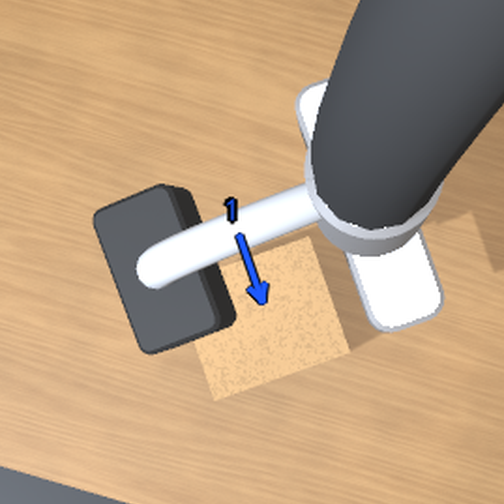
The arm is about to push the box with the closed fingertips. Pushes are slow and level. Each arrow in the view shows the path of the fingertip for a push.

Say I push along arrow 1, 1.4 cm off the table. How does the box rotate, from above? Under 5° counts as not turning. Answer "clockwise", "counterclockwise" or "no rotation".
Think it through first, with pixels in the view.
The push goes from [239, 236] to [262, 301].
In the view, it goes mostly down.
The center of mass is at [266, 319].
The push's line passes through the center of mass.
Pushing down, through the center of mass, slides it with almost no turn.
Answer: no rotation
